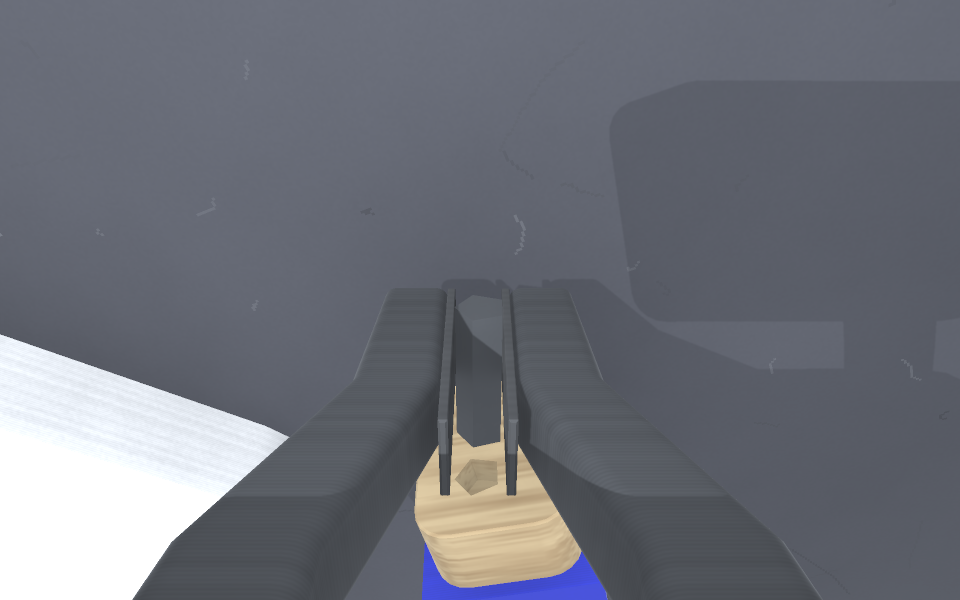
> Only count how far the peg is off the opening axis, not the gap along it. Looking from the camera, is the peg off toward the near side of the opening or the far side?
Far side
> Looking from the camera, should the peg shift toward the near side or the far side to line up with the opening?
Near side
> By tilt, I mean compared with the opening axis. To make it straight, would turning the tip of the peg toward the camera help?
No
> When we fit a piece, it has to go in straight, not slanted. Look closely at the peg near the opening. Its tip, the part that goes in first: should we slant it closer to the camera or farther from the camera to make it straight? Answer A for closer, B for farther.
B
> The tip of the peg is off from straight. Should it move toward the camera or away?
away
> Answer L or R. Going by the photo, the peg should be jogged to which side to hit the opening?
L
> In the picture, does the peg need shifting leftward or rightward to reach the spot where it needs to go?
It needs shifting leftward.
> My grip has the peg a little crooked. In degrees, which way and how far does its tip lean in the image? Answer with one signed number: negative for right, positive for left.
14.0°
